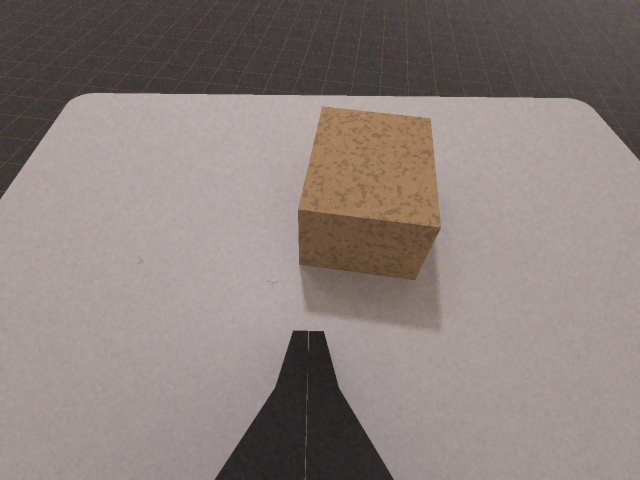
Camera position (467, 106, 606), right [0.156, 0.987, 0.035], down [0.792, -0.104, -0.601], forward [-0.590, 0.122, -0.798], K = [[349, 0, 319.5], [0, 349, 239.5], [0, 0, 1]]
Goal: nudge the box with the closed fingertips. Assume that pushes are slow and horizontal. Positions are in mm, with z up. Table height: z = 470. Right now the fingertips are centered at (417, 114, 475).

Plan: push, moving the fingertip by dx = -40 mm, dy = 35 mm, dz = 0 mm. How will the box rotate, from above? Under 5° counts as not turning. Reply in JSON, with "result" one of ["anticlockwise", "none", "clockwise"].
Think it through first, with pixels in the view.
The push goes from (308, 338) to (371, 246).
In the view, it goes mostly up.
The center of mass is at (366, 189). Projected to the push's height, it's at (362, 210).
The push's line passes right of the center of mass.
Pushing up, right of the center of mass, turns it counterclockwise.
Answer: {"result": "anticlockwise"}
